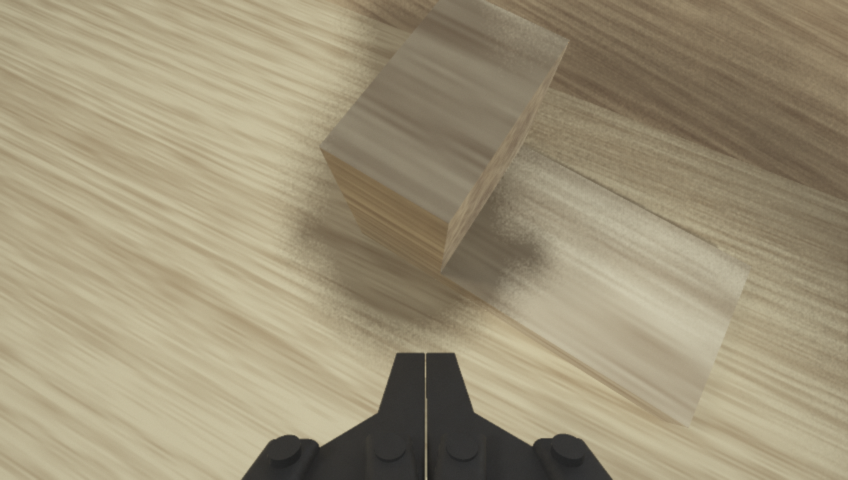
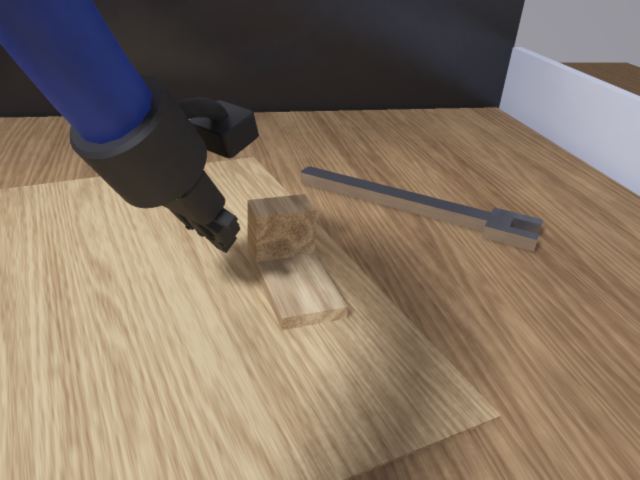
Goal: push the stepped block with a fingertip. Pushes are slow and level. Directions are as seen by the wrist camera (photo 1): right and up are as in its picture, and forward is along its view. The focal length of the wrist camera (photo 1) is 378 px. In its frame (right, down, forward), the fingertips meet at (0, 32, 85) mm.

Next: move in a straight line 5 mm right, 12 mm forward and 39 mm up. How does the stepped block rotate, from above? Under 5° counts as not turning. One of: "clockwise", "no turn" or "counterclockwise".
clockwise
